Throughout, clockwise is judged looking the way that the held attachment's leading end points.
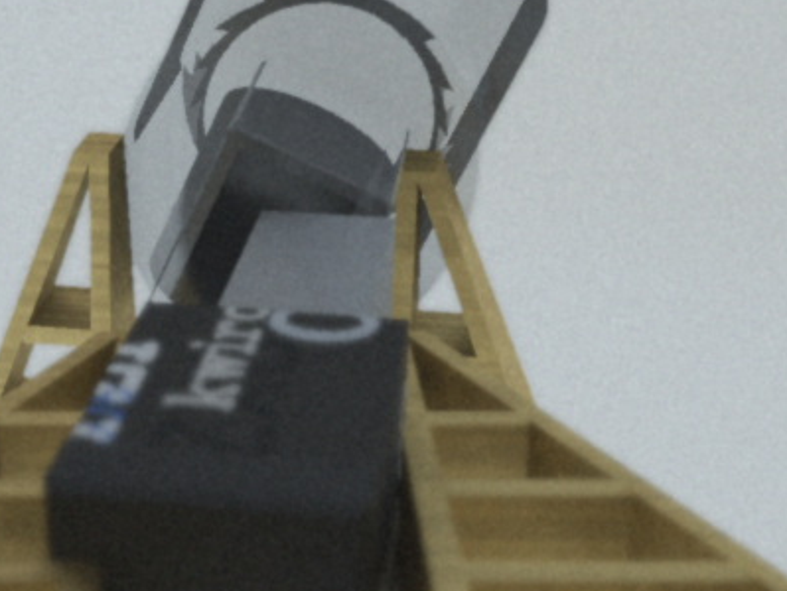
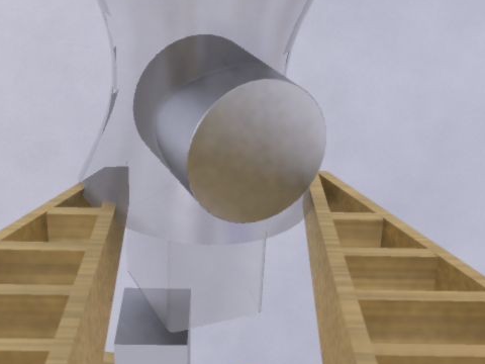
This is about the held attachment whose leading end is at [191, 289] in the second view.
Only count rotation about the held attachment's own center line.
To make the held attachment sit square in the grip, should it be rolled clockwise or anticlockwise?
Clockwise

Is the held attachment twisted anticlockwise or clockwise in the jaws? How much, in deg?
24° anticlockwise
